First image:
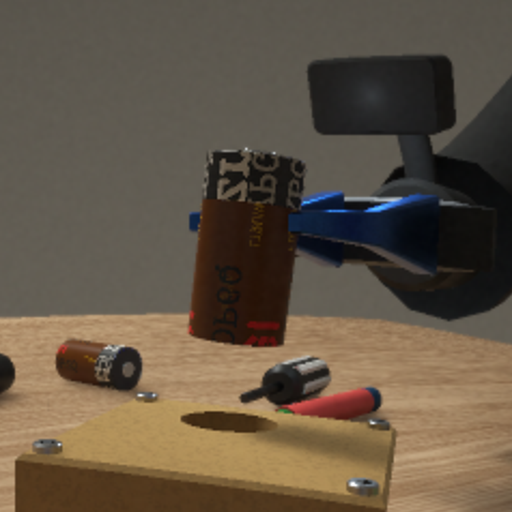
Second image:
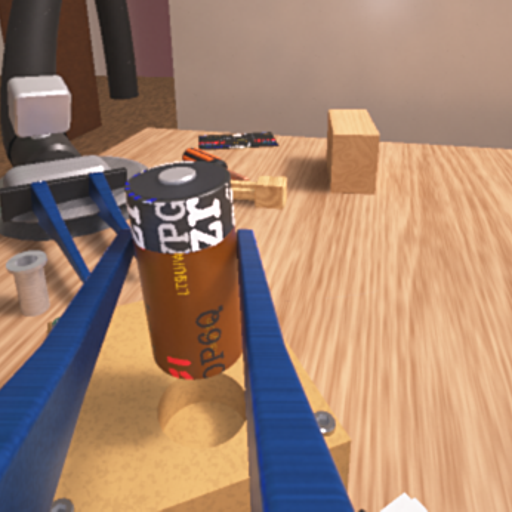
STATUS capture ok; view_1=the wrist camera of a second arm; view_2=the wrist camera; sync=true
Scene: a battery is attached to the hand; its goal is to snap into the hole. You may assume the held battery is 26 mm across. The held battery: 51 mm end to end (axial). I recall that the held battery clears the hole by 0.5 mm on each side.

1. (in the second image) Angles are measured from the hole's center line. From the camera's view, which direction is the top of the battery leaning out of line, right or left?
Left

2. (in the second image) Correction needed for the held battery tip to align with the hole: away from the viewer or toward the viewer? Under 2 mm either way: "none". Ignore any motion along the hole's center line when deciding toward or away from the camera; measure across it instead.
none

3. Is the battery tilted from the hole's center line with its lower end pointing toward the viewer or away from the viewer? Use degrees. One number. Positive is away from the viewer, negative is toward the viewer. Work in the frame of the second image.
0

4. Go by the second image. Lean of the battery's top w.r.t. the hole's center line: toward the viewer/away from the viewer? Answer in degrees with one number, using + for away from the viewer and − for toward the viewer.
0
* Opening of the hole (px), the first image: (229,421)
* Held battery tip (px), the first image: (235,339)
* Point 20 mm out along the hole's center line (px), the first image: (234,349)
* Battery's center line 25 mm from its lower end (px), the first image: (246,248)
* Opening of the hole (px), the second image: (203,405)
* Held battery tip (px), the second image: (199,343)
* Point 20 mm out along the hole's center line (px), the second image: (199,351)
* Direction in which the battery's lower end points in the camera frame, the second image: [0.09, 0.94, 0.32]
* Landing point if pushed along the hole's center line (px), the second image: (203,406)
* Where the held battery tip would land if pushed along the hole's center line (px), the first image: (229,421)
